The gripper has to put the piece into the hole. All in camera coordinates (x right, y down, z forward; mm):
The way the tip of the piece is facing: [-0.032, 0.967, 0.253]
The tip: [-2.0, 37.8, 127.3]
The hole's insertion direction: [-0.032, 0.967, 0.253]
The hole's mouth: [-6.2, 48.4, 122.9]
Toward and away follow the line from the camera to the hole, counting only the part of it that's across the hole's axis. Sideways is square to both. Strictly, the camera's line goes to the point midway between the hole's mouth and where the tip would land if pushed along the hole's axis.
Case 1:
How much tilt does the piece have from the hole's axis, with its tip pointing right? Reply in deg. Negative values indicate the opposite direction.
0

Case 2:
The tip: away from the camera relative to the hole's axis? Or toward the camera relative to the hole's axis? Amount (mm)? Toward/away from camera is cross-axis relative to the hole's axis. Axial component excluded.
away, 6.9 mm

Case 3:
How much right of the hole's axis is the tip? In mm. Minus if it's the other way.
3.9
